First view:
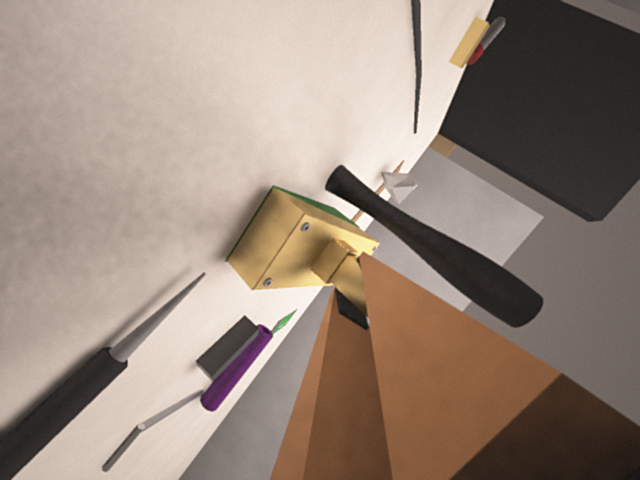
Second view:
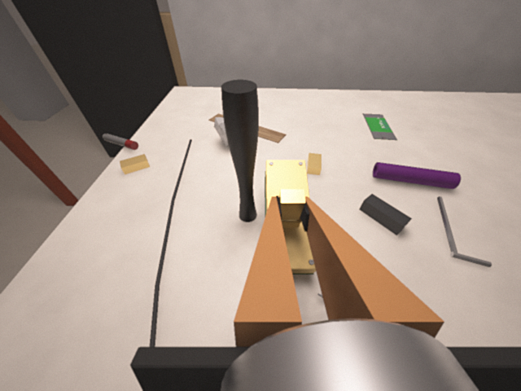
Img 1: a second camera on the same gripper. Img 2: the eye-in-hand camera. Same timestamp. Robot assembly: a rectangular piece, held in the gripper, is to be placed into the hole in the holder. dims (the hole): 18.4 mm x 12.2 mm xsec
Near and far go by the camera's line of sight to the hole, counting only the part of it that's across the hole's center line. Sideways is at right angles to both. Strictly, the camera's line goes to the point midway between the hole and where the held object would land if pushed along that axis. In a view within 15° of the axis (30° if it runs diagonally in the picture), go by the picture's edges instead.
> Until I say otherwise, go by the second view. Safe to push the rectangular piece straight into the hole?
Yes. It's lined up and straight, so slide it straight in.
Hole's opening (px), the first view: x=342, y=267
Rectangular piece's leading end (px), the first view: x=342, y=268
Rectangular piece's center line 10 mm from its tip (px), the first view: x=356, y=280
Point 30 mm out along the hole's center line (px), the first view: x=385, y=306
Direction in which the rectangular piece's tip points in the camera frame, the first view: [-0.68, -0.59, 0.45]
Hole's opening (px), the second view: x=287, y=214
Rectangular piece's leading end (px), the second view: x=287, y=213
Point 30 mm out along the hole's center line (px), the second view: x=292, y=197
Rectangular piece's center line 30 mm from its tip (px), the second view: x=292, y=197
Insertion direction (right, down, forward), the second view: [0.00, 0.48, 0.88]
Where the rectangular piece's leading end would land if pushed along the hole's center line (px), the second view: x=287, y=213
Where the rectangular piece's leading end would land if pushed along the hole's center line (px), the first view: x=342, y=268
